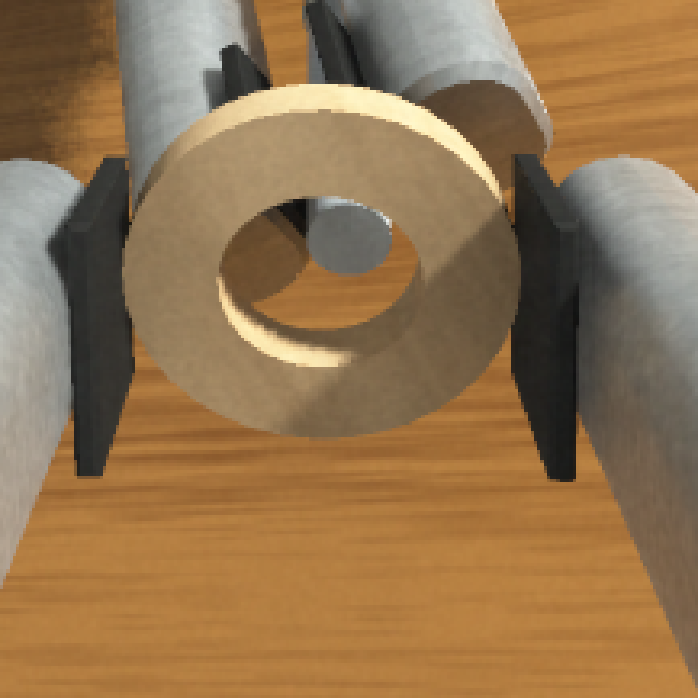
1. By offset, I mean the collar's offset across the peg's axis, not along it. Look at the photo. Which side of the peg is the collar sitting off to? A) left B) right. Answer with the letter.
A
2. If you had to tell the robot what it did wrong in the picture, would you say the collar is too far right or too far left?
I'd say it's too far left.
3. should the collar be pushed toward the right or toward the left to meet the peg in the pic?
toward the right
